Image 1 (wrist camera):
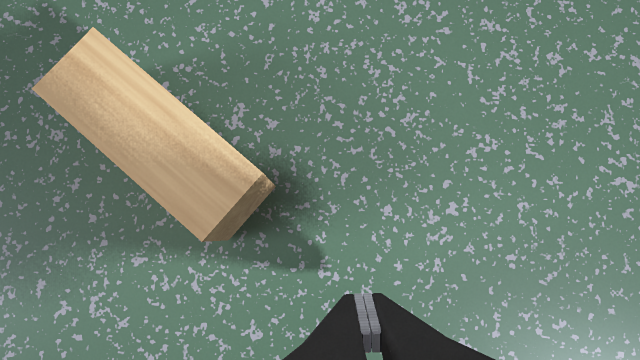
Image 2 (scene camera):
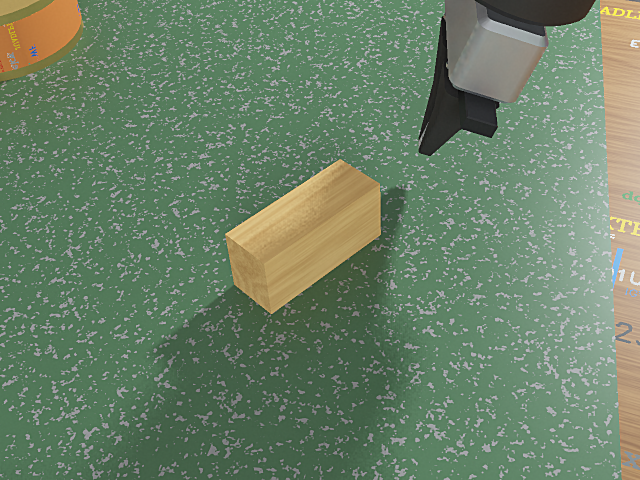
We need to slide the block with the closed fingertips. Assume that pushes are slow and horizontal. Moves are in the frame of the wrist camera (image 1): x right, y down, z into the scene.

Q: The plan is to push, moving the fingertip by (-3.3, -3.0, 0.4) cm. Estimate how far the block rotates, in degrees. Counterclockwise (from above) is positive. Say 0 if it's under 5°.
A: 0

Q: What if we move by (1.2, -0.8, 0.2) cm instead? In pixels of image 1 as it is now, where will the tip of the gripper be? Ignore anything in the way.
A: (407, 268)
